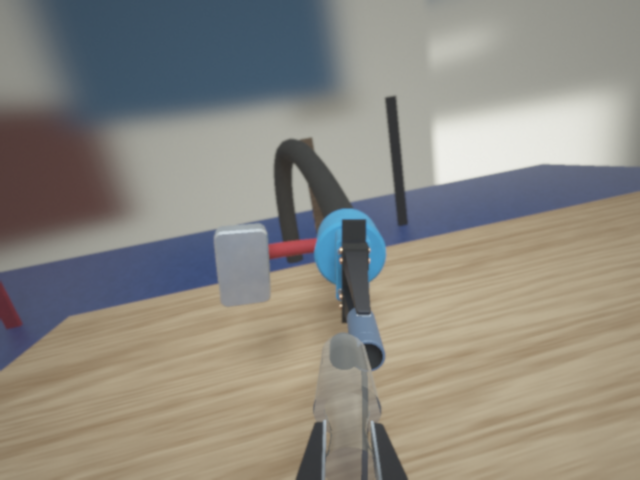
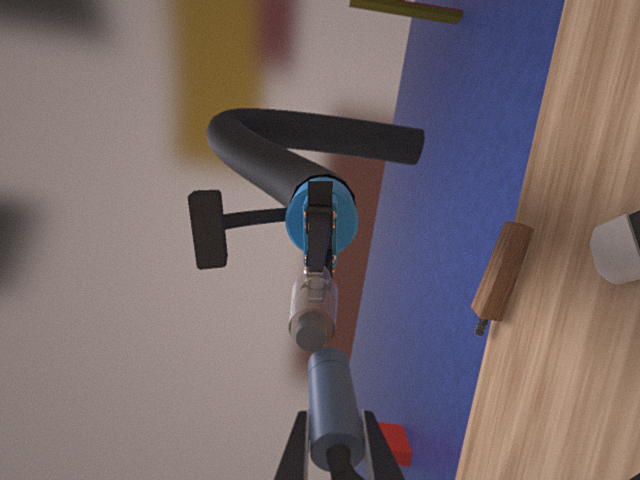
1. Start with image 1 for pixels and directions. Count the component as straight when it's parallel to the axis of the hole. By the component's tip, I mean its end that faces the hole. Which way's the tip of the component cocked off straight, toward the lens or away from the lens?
Toward
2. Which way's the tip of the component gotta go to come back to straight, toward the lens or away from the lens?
Away
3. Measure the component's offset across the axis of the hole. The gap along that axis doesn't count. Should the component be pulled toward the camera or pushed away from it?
pushed
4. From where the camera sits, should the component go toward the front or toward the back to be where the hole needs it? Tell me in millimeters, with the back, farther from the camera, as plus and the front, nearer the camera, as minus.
+8.1 mm
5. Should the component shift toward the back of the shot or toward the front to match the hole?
Toward the back
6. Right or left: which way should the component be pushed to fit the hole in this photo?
It should be pushed to the right.
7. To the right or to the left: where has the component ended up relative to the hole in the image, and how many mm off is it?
To the left, 10.2 mm
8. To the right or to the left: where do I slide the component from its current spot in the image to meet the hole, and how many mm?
To the right, 10.2 mm
